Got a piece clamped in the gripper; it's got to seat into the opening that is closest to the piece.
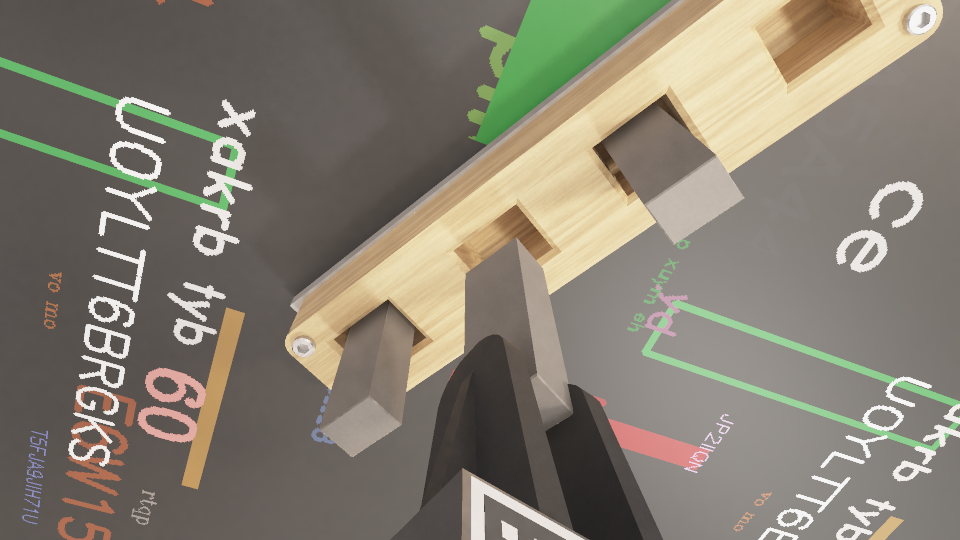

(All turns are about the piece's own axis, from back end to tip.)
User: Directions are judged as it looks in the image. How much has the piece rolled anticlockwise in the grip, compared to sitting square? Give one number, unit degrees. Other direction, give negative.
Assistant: -14
